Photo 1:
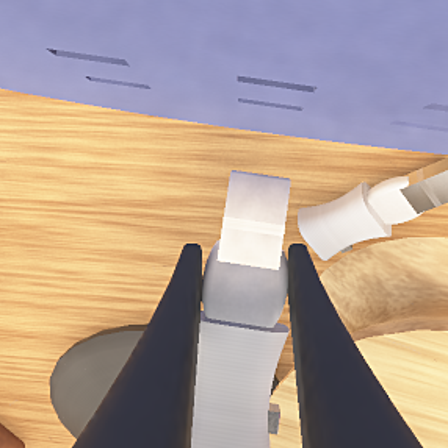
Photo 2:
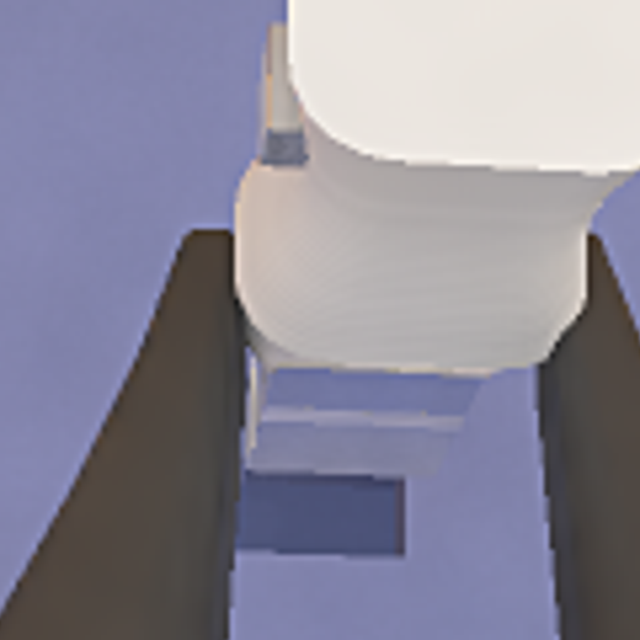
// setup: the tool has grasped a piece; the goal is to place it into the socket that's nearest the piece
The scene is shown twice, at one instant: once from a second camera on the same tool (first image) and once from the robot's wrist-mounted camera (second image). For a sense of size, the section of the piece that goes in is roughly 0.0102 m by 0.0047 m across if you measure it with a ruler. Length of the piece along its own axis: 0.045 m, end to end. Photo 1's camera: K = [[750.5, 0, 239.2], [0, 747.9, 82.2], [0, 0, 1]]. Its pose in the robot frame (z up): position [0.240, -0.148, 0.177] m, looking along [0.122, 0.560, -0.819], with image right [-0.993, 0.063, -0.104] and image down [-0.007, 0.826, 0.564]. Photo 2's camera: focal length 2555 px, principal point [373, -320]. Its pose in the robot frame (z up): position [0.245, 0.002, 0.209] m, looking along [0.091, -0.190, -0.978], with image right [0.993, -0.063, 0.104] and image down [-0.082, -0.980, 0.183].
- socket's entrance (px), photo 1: [270, 104]
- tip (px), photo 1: [260, 174]
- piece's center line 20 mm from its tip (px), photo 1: [243, 294]
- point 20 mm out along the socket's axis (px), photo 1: [254, 221]
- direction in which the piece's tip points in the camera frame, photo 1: [0.15, -0.98, 0.14]
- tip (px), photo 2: [339, 433]
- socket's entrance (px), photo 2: [311, 506]
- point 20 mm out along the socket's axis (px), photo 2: [360, 376]
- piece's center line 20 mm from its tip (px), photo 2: [396, 284]
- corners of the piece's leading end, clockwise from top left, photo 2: [250, 388], [427, 396], [428, 478], [249, 470]
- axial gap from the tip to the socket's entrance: 12.1 mm
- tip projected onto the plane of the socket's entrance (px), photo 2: [311, 507]
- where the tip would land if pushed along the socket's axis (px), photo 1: [270, 104]
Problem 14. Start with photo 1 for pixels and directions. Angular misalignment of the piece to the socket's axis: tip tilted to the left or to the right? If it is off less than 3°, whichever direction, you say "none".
none
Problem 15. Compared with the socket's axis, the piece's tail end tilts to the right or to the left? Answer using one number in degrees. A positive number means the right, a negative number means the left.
0
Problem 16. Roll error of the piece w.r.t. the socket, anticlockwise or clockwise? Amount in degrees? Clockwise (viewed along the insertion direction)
0°
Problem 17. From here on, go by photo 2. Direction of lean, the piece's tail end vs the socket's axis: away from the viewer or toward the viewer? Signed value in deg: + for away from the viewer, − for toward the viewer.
0
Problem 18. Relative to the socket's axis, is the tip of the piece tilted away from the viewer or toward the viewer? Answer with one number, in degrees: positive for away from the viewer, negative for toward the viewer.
0
